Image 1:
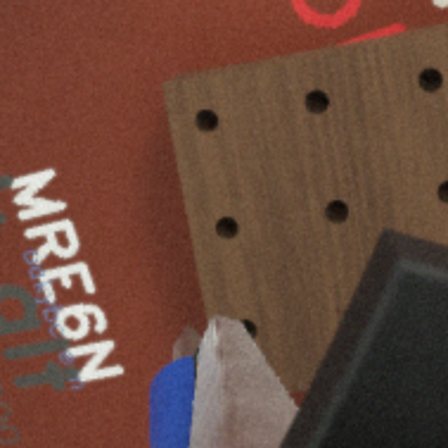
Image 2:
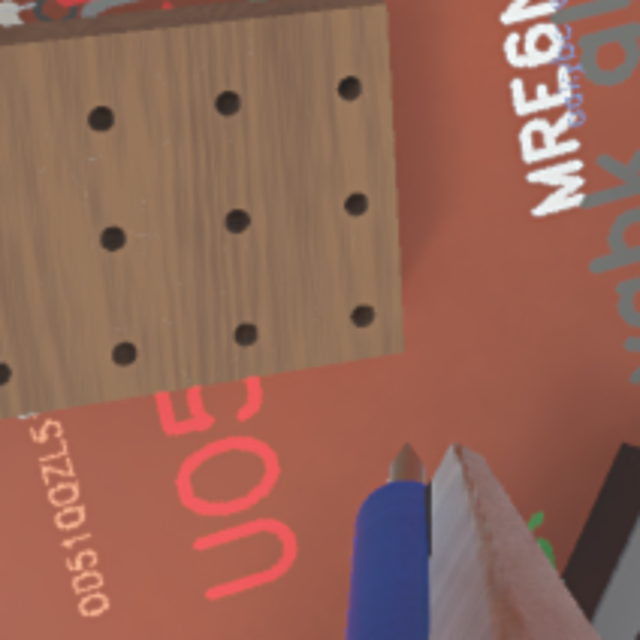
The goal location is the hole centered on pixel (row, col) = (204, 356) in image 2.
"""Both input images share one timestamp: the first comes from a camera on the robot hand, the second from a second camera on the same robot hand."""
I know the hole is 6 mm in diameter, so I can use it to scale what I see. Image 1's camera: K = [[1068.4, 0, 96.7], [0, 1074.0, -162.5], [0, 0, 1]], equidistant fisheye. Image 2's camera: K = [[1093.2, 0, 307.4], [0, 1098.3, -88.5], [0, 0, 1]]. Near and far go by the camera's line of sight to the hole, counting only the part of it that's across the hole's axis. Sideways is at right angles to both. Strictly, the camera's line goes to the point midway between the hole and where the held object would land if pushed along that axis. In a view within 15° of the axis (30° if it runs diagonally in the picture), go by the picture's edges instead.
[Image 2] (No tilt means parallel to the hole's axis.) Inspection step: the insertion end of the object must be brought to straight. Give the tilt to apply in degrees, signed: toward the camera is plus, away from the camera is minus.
14°
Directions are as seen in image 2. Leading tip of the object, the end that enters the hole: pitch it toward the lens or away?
Toward the lens
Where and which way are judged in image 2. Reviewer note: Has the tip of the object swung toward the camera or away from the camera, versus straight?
The tip has swung 14° away from the camera.
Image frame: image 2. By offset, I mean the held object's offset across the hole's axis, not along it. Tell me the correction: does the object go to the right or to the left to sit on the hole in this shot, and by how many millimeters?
To the right, 11.2 millimeters
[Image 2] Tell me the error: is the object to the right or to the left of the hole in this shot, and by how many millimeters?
To the left, 11.2 millimeters
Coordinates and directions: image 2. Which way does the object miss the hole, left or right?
left
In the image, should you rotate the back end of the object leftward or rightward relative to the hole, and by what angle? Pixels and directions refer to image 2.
Rightward, 11°
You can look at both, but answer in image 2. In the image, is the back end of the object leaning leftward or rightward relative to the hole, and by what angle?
Leftward, 11°
